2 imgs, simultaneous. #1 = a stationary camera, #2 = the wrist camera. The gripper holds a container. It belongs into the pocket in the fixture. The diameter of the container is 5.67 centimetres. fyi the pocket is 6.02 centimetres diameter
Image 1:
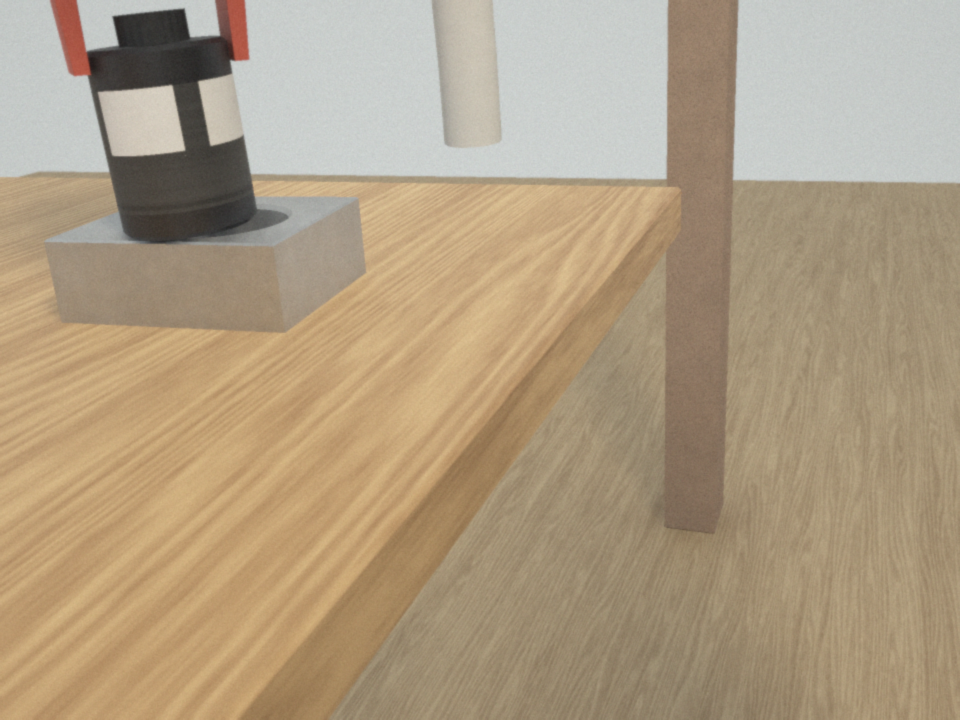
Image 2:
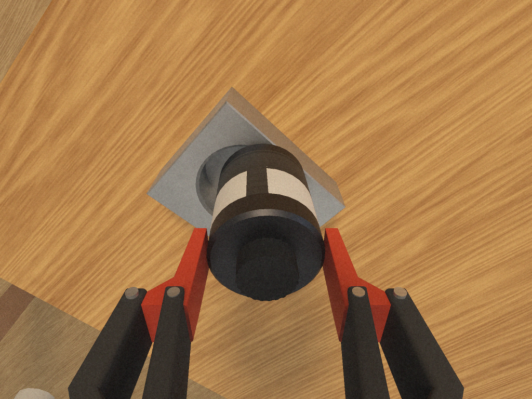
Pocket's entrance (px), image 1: (219, 220)
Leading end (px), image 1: (192, 224)
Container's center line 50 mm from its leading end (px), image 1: (168, 107)
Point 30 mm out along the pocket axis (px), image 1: (209, 152)
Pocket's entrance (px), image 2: (242, 188)
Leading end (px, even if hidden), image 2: (262, 182)
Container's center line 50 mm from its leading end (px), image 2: (264, 227)
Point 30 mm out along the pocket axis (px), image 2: (239, 213)
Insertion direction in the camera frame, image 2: [0.00, -0.52, 0.85]
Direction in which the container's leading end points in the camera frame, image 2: [-0.04, -0.54, 0.84]
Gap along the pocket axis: 1.2 mm
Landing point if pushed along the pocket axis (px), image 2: (262, 181)
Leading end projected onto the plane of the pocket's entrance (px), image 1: (192, 227)
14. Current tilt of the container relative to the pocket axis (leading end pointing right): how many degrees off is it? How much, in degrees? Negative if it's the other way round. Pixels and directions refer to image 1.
2
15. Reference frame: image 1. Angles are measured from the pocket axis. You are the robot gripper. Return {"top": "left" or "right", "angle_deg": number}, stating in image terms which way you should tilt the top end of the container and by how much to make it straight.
{"top": "right", "angle_deg": 2}
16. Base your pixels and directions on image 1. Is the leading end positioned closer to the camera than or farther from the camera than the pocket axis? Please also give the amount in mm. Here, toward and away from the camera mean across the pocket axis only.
Closer, 8.2 mm
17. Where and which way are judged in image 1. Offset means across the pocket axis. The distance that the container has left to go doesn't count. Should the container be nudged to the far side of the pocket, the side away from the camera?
Yes
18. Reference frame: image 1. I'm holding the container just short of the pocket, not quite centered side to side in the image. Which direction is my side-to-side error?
Leftward.
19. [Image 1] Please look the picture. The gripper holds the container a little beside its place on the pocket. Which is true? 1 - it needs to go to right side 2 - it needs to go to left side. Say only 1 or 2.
1
